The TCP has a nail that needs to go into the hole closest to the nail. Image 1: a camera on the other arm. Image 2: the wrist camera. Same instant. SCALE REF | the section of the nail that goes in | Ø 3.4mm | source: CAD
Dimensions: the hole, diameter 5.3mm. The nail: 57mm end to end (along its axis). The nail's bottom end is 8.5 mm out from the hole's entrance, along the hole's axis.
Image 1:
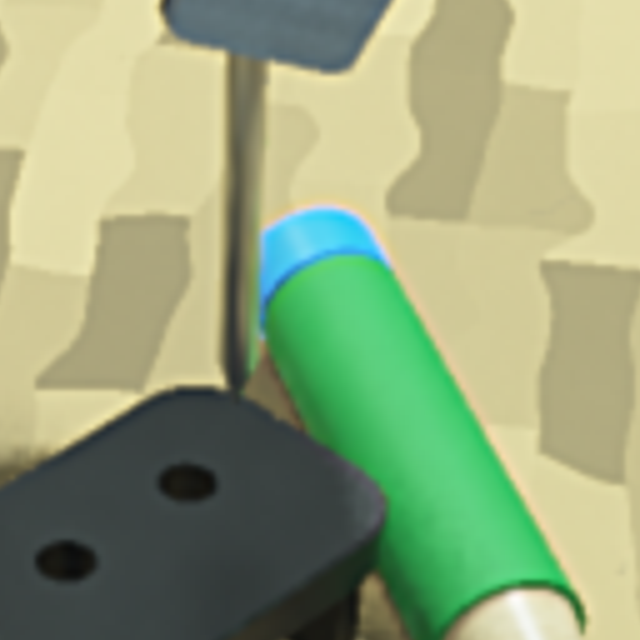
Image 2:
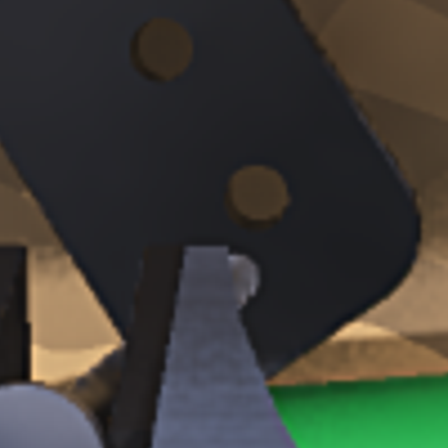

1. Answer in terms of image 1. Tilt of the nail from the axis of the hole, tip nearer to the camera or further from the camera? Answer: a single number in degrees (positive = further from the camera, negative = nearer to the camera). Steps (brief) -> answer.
Tip at (235, 401)
30 mm back along its center line: (244, 116)
If it were straight, that would be at (259, 93)
The difference has a component of 21.8 px nearer to the camera
At about 7.33 px/mm, that's 21.8 / 7.33 = 3.0 mm
Its tail end leans asin(3.0 / 30) = 6° that way, so its tip points further from the camera
Answer: 6
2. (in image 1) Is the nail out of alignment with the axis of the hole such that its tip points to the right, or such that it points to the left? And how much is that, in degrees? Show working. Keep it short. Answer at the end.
Tip at (235, 401)
30 mm back along its center line: (244, 116)
If it were straight, that would be at (259, 93)
The difference has a component of 12.7 px to the left
At about 13.23 px/mm, that's 12.7 / 13.23 = 1.0 mm
Its tail end leans asin(1.0 / 30) = 2° that way, so its tip points to the right
Answer: Right, 2 degrees
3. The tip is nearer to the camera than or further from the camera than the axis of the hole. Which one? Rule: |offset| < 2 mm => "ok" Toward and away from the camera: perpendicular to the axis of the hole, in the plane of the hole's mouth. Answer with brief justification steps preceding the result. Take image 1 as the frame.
Tip at (235, 401), hole at (187, 483)
Gap along the axis ≈ 8.5 mm
Pushed straight in, it lands at (230, 478)
Its miss has a component of 7.3 px further from the camera
Scale that way ≈ 7.54 px/mm
Offset = 7.3 / 7.54 = 1.0 mm
Answer: ok
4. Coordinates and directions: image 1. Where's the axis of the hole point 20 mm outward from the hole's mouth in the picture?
(198, 295)
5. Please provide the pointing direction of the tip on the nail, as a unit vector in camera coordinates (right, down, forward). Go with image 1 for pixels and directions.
[0.05, 0.62, 0.79]
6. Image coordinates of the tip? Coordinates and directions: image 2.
(247, 267)
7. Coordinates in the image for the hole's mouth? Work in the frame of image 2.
(256, 198)
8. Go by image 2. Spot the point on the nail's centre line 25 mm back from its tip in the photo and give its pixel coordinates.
(180, 329)
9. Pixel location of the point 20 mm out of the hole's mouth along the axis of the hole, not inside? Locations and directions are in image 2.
(234, 247)
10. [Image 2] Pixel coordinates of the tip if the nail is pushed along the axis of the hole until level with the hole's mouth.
(255, 245)
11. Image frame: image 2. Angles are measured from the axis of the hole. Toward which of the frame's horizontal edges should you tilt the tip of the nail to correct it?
Toward the top edge
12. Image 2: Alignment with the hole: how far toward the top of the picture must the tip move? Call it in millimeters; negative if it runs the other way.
3.8
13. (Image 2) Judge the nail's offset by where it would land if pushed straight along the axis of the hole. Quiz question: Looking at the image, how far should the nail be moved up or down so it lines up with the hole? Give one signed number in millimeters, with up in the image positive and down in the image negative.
+3.8 mm
